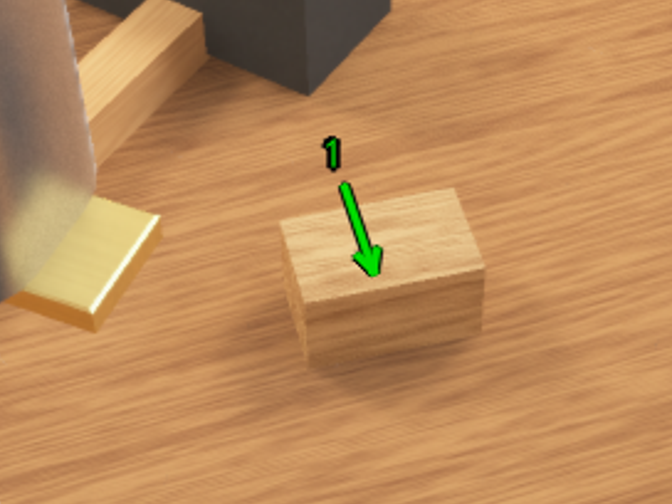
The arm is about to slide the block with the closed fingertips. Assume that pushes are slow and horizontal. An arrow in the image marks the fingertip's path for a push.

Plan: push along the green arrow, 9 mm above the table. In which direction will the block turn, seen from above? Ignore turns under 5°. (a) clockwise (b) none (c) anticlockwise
b
